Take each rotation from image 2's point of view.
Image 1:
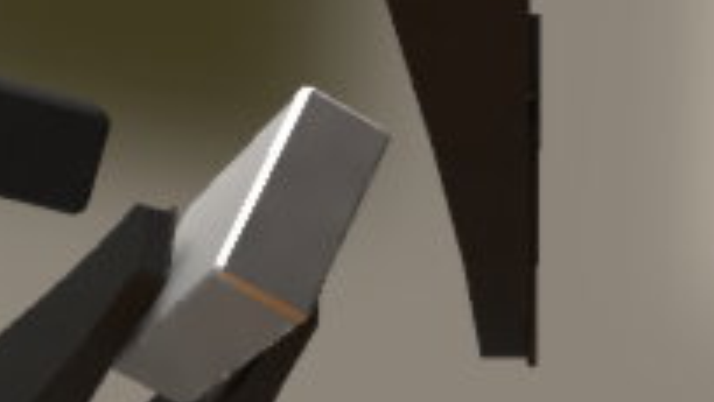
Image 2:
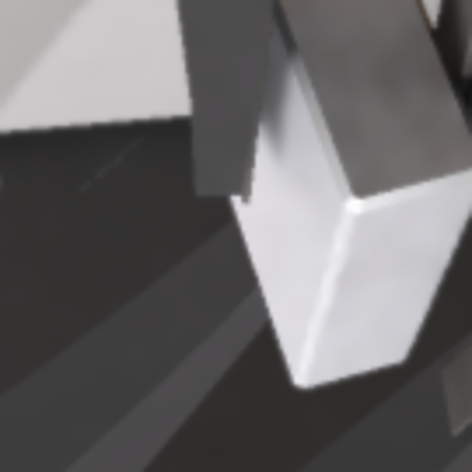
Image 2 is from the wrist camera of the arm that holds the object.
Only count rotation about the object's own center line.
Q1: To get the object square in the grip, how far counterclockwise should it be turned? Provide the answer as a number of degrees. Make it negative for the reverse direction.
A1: -16
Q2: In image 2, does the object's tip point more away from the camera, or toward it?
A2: away
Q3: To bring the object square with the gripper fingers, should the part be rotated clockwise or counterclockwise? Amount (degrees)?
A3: clockwise, 16°
